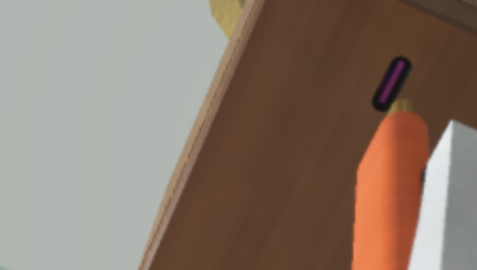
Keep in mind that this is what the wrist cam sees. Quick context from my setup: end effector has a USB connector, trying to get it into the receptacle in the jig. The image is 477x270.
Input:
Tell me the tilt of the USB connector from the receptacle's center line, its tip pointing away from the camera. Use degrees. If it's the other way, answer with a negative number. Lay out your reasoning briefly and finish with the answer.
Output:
If it were straight, the USB connector would be seen about 27° from end-on
It's seen about 27° from end-on
Its back end leans 27 - 27 = 0°
Answer: 0
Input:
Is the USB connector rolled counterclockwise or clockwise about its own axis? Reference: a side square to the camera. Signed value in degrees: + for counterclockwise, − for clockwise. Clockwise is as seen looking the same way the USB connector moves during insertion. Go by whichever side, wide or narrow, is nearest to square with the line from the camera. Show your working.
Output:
Across its tip, its midline runs from [383, 121] to [401, 129]
Square to the camera, that would run from [382, 125] to [402, 125]
So it's rolled about 25° clockwise
Answer: -25
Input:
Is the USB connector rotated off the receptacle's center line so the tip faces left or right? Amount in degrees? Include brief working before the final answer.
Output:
Tip at [392, 125]
30 mm back along its center line: [392, 256]
If it were straight, that would be at [391, 254]
The difference has a component of 1.1 px right
At about 9.64 px/mm, that's 1.1 / 9.64 = 0.1 mm
Its back end leans asin(0.1 / 30) = 0° that way
Answer: 0 deg
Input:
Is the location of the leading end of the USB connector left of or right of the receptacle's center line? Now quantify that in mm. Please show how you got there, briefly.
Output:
Tip at [392, 125], receptacle at [391, 84]
Gap along the axis ≈ 12.1 mm
Pushed straight in, it lands at [392, 85]
Its miss has a component of 0.7 px right
Scale that way ≈ 7.36 px/mm
Offset = 0.7 / 7.36 = 0.1 mm
Answer: 0.1 mm right
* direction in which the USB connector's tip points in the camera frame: [-0.01, -0.51, 0.86]
